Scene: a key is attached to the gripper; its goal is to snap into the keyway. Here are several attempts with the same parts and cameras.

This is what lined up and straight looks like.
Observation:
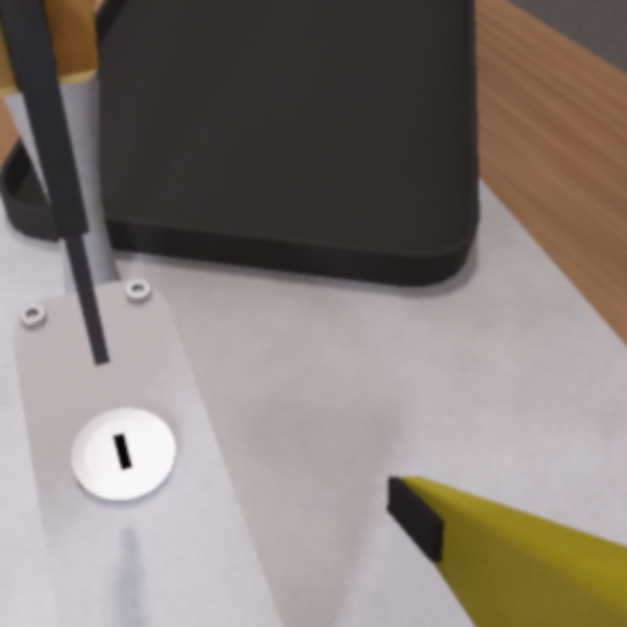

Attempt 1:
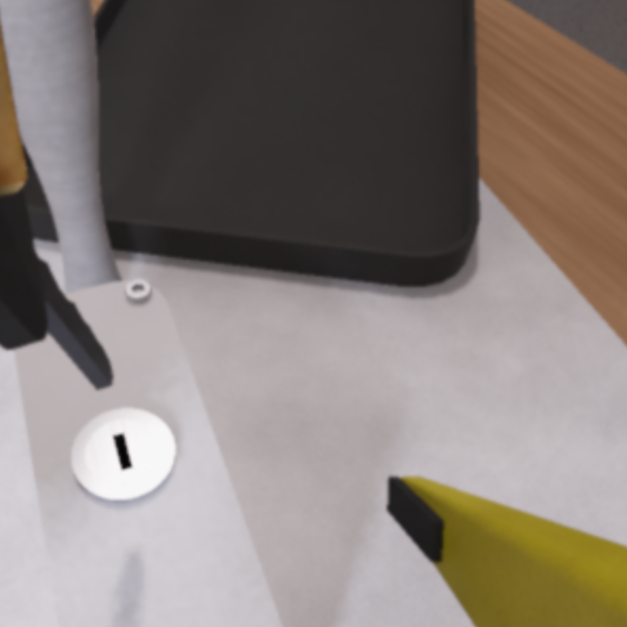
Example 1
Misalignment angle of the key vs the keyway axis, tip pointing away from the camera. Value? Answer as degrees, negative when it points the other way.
12.6
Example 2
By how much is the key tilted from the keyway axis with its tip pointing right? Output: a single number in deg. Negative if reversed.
10.8
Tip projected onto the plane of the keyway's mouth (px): [127, 468]
